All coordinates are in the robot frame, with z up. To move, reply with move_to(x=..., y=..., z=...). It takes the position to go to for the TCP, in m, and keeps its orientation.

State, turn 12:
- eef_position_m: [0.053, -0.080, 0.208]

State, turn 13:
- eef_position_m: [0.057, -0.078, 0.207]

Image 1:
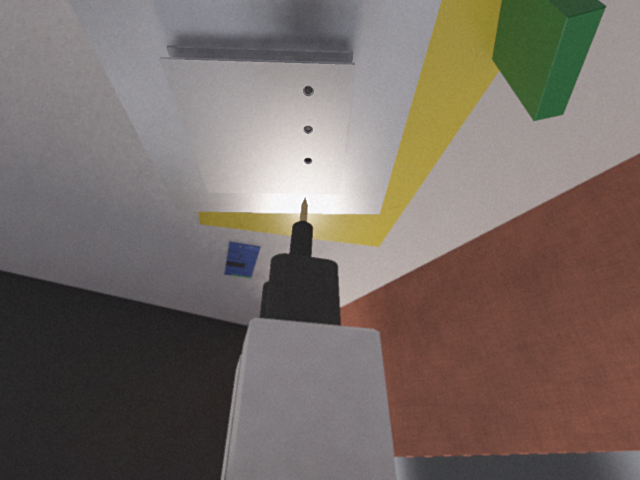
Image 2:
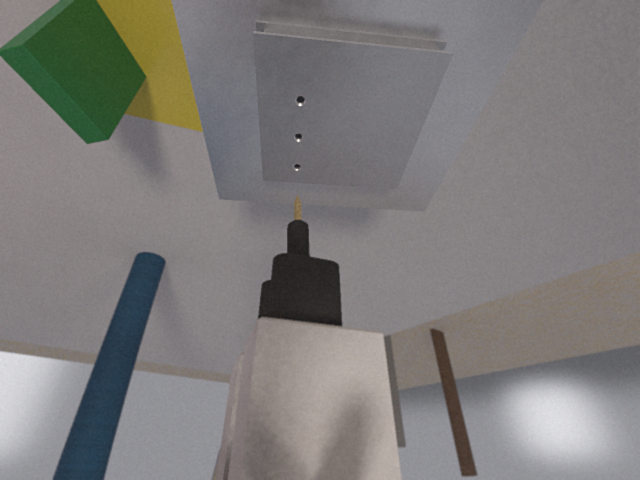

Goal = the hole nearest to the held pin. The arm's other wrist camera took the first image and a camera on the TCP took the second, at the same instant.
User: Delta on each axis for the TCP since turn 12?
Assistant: [0.004, 0.002, -0.001]
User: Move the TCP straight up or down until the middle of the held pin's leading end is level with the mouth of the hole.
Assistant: move_to(x=0.057, y=-0.078, z=0.162)
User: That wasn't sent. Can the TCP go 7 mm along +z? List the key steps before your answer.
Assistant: Now at [0.057, -0.078, 0.207]
Move by [0.000, 0.000, 0.007]
x: 0.057 + 0.000 = 0.057
y: -0.078 + 0.000 = -0.078
z: 0.207 + 0.007 = 0.214
Answer: move_to(x=0.057, y=-0.078, z=0.214)
